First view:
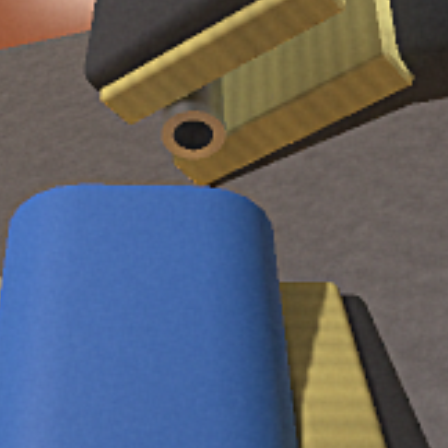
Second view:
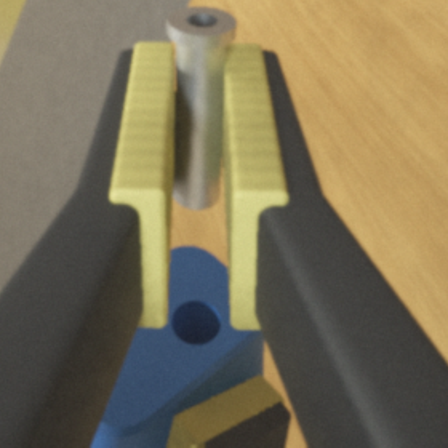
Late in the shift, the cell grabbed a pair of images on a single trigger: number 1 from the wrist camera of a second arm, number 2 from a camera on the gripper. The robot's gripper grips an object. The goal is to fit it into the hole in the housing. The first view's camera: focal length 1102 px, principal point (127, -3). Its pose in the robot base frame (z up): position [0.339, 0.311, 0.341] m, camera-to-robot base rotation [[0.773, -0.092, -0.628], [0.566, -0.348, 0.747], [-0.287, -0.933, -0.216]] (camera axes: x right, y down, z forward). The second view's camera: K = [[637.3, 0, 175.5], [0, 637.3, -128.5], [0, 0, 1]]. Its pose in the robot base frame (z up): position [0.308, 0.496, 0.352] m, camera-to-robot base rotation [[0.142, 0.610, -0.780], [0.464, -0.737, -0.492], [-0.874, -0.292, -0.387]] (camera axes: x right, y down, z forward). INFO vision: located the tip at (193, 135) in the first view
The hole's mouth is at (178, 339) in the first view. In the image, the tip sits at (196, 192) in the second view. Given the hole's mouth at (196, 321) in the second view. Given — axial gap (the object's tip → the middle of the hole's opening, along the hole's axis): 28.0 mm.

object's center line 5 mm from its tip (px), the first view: (192, 108)
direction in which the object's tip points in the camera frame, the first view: [-0.04, 0.57, -0.82]
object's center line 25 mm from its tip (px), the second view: (201, 49)
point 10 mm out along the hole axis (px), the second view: (195, 273)
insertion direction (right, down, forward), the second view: [0.01, 0.98, 0.21]
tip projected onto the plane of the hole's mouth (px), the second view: (197, 336)
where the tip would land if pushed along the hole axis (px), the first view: (201, 329)

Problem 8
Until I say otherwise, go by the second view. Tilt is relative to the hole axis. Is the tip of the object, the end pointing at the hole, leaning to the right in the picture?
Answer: No

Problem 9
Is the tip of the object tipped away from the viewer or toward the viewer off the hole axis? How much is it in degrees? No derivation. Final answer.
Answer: 0°

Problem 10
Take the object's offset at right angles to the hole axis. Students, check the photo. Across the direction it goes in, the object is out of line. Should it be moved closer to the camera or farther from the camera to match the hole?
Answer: Farther

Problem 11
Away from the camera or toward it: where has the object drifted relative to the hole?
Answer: Toward it

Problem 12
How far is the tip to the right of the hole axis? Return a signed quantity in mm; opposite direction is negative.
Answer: 0.2

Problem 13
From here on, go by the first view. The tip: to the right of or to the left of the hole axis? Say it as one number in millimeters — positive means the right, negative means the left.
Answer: 2.3

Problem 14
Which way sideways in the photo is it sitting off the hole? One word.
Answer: right
